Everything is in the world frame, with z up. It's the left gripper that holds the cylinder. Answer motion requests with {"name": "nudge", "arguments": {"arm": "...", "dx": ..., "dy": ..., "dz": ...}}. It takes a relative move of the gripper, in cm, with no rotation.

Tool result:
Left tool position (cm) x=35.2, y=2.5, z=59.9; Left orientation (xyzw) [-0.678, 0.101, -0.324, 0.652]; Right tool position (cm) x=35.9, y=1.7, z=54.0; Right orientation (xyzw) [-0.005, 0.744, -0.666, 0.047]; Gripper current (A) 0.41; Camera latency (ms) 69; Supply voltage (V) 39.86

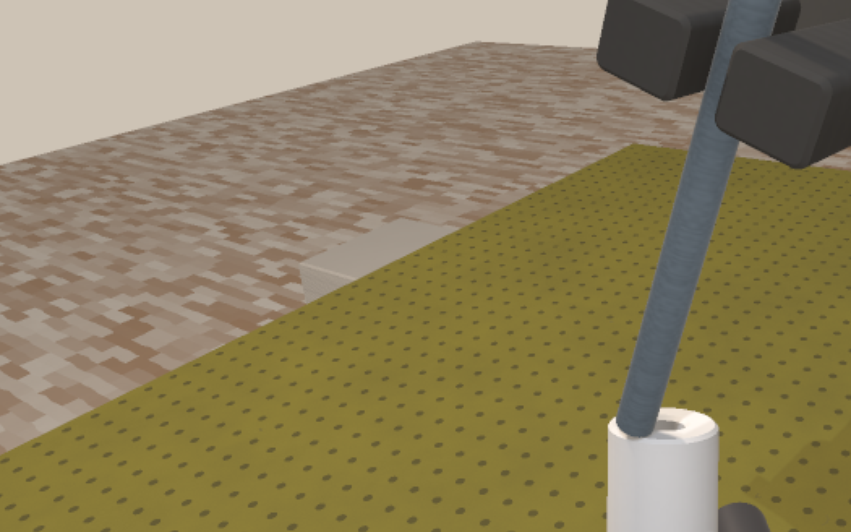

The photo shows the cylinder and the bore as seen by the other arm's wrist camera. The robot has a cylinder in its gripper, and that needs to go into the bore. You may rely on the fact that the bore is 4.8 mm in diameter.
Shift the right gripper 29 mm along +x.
{"name": "nudge", "arguments": {"arm": "right", "dx": 2.9, "dy": 0.0, "dz": 0.0}}
